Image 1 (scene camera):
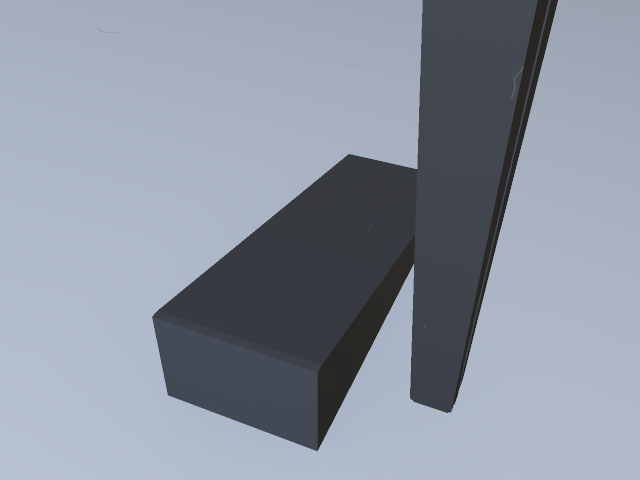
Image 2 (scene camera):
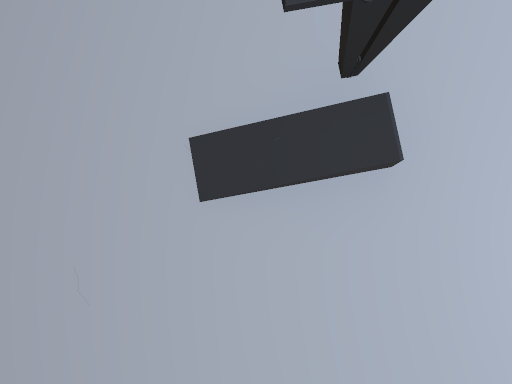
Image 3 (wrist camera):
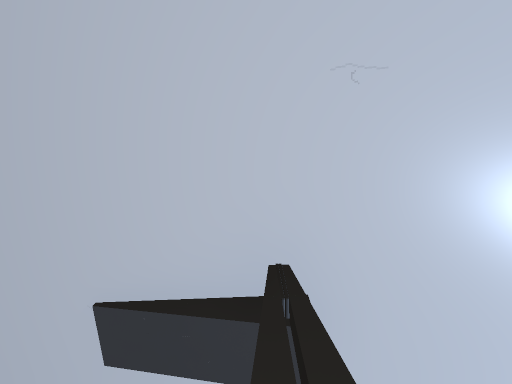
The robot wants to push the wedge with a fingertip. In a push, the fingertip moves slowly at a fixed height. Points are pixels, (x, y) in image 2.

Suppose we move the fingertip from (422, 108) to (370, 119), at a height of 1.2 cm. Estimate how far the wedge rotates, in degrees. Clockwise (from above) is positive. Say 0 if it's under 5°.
0
